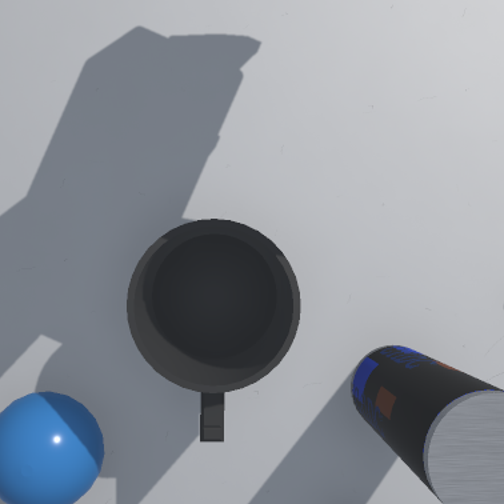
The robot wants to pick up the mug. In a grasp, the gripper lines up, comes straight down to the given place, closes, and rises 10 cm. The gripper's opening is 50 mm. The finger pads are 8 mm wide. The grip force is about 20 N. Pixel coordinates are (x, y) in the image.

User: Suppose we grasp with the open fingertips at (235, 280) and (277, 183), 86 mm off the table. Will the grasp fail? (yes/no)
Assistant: yes
